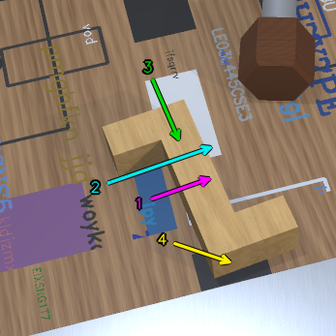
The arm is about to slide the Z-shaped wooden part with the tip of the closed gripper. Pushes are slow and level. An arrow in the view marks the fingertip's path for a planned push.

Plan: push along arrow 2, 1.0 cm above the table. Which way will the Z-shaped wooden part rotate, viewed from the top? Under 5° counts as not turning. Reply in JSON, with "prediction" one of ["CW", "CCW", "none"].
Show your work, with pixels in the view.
The push goes from (108, 182) to (210, 147).
In the view, it goes mostly right.
The center of mass is at (198, 186).
The push's line passes above the center of mass.
Pushing right, above the center of mass, turns it clockwise.
Answer: {"prediction": "CW"}
